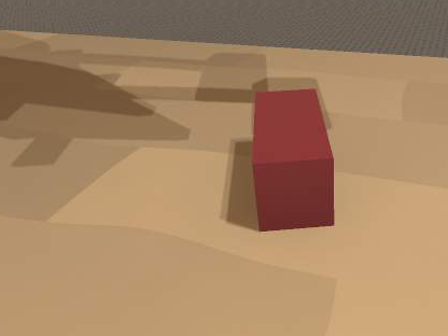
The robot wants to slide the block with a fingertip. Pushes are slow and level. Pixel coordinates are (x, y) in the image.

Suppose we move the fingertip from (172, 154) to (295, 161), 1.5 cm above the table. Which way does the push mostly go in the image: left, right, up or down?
right

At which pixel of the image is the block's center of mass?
(290, 152)

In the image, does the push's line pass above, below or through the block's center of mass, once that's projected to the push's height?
Below it

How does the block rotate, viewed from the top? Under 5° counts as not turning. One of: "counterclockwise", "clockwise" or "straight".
counterclockwise
